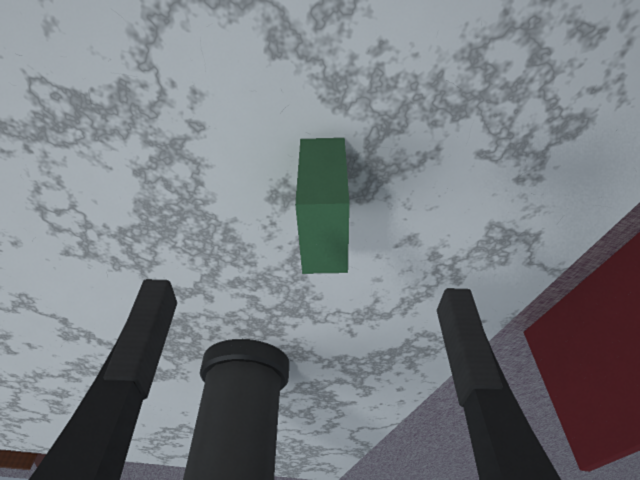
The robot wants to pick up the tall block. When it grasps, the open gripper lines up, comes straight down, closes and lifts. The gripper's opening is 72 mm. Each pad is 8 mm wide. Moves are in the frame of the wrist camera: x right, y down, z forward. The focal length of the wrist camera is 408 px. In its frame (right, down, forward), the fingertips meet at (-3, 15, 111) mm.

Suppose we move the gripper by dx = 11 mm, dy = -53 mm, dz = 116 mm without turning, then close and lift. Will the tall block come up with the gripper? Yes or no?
Yes
